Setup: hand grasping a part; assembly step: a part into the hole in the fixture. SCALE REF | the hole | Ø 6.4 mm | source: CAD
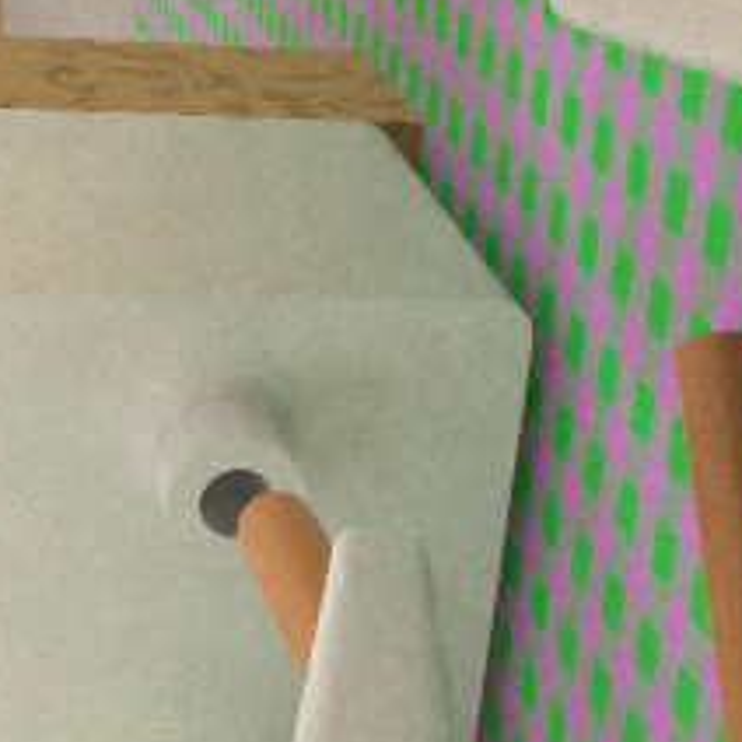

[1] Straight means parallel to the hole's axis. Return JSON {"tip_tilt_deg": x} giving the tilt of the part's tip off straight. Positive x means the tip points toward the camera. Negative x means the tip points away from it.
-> {"tip_tilt_deg": -10.3}

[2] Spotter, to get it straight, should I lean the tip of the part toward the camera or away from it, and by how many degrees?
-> Toward the camera, 10.3°

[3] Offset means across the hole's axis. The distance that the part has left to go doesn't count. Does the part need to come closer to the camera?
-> No.

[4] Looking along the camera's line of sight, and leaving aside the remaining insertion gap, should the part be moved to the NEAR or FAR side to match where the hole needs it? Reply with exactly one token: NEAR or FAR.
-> FAR

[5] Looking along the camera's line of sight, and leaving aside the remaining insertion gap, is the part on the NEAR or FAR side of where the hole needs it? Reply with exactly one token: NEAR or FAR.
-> NEAR
